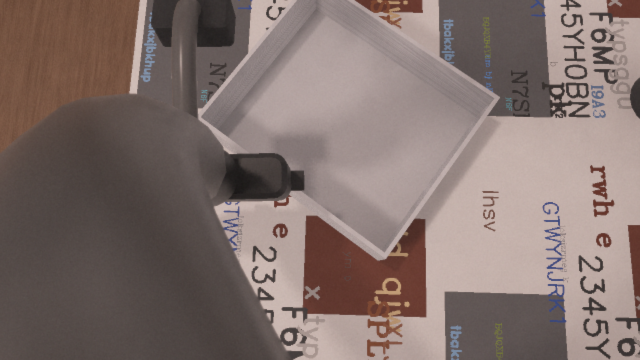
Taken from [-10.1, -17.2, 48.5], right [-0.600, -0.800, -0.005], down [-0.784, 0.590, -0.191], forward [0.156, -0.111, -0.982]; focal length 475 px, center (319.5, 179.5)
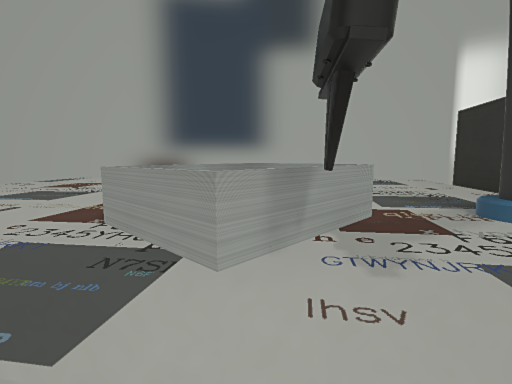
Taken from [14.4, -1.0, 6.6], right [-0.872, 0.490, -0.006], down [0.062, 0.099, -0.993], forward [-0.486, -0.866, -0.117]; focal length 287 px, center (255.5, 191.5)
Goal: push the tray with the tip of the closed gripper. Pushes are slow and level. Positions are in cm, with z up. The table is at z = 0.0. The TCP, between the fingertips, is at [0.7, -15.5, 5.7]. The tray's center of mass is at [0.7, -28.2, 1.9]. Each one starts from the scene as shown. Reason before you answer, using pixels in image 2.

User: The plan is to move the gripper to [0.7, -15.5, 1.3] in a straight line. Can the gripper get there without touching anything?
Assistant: Path of the gripper's tip: [328, 170] to [326, 234]
Height above the table: 5.7 cm to 1.3 cm
Nothing is in the way.
Answer: Yes.

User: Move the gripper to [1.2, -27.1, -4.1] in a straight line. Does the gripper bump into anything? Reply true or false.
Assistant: Path of the gripper's tip: [328, 170] to [244, 260]
Height above the table: 5.7 cm to -4.1 cm
After 3.0 cm, a finger hits the tray at [303, 167].
Answer: true
